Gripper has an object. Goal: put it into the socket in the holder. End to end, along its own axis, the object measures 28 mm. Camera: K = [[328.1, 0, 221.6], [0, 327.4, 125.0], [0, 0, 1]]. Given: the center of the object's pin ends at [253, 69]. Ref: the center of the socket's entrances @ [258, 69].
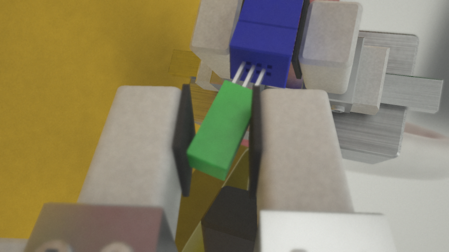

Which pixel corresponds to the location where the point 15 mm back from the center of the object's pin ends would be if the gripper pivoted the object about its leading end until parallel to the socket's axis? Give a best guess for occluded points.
[239, 120]

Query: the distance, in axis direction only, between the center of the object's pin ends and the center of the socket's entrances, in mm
1

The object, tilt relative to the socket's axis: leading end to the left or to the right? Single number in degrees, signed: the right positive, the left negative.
+8

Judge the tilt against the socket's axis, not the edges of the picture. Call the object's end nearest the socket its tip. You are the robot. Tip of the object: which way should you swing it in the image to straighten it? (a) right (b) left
b

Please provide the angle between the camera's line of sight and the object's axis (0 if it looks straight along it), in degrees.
51

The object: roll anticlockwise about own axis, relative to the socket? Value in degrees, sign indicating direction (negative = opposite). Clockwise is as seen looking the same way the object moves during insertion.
-6

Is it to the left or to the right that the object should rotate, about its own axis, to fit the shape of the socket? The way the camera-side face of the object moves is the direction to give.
left

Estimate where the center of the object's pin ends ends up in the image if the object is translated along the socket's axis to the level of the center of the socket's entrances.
[253, 67]

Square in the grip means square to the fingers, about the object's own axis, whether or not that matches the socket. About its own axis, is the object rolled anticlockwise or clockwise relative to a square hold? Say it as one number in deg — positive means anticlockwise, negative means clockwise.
-5

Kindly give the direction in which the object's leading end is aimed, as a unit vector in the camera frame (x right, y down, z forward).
[0.39, -0.79, 0.47]

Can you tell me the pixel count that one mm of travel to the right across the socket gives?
4.1

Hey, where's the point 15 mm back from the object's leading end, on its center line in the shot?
[229, 118]
